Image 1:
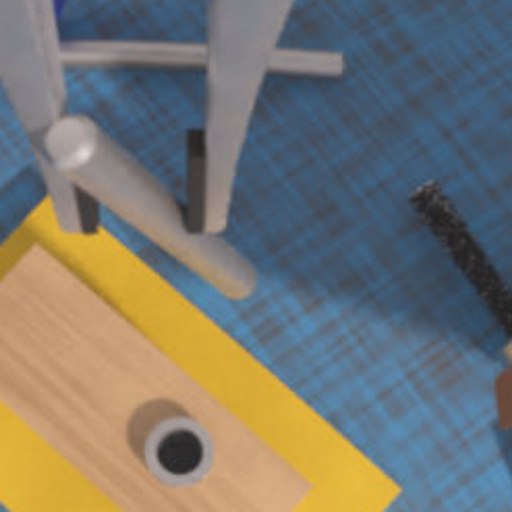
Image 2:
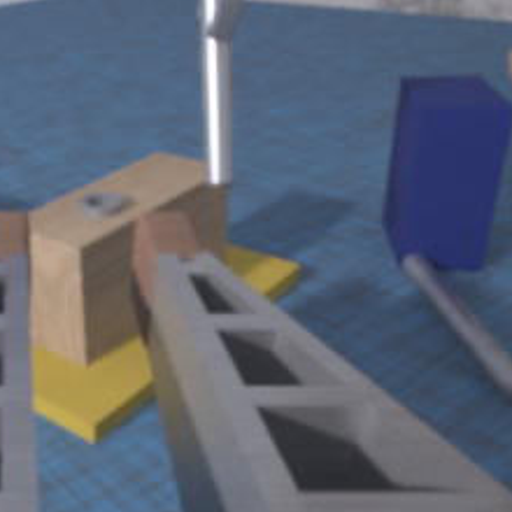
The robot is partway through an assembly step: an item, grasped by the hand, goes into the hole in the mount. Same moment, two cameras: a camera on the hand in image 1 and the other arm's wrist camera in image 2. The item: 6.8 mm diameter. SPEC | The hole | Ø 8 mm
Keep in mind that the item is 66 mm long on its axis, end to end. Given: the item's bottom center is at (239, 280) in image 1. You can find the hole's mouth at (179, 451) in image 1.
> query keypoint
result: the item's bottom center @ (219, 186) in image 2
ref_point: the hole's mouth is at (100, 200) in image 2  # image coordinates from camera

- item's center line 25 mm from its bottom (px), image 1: (189, 238)
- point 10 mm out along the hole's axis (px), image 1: (179, 445)
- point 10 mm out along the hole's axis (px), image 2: (98, 163)
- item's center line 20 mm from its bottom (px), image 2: (217, 101)
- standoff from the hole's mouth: 6.0 mm
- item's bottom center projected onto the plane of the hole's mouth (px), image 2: (218, 209)
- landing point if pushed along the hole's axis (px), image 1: (237, 289)
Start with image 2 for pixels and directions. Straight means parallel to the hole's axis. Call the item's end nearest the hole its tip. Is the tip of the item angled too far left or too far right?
Too far right
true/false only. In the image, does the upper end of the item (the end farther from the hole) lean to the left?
true
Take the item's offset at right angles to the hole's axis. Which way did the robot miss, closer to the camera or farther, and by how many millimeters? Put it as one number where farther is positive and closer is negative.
-7.1 mm
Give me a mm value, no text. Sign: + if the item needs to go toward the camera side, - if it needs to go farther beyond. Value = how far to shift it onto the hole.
-7.1
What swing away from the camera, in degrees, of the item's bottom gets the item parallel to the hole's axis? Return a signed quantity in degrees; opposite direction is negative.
20
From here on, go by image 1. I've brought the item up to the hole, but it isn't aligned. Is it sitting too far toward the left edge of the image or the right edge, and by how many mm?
The right edge, 10.0 mm
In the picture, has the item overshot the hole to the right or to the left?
It has overshot to the right.
